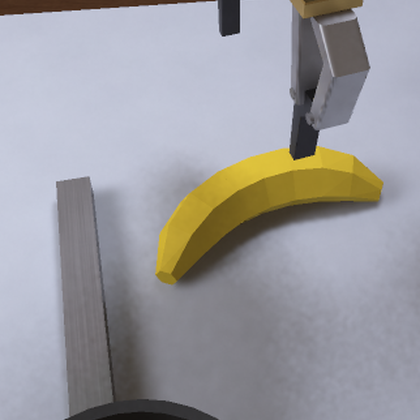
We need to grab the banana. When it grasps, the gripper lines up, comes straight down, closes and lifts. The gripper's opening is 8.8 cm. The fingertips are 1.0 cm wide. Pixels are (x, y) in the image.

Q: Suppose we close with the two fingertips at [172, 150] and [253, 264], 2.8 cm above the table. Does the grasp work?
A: No
